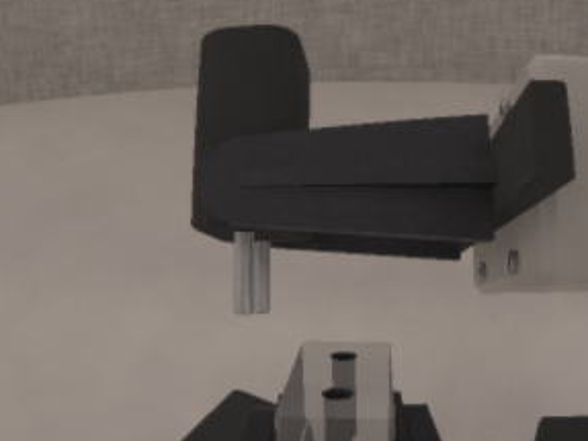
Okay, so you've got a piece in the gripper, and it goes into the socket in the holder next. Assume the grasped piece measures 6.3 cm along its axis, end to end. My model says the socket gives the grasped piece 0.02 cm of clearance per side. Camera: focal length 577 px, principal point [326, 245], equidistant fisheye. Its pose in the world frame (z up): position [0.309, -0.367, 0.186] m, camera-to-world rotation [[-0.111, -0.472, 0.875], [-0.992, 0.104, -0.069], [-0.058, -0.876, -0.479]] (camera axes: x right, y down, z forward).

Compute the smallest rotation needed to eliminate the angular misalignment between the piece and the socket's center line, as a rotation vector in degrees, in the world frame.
[-3, -15, 0]
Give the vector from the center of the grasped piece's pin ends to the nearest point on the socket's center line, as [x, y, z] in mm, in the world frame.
[-26.0, -17.1, 7.8]
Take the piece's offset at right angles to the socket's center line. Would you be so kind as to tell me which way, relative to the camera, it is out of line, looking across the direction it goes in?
Away from the camera
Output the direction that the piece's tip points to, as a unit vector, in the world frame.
[-0.56, 0.11, -0.82]
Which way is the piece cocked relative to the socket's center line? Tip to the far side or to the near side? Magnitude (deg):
Near side, 15°
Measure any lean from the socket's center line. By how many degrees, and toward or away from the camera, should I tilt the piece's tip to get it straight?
15 degrees, away from the camera.
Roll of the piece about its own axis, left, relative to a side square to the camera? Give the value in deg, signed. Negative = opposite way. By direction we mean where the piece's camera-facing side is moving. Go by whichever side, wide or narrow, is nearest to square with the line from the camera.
+12
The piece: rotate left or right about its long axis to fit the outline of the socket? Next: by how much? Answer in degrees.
0°
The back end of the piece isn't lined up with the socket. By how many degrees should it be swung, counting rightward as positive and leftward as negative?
-2°
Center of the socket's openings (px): [341, 373]
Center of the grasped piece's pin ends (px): [253, 314]
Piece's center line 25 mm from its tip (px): [254, 205]
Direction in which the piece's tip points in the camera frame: [0.00, 0.99, -0.10]
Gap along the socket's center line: 4.6 mm
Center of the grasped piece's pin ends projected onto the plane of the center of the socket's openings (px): [254, 333]
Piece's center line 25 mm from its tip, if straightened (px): [248, 204]
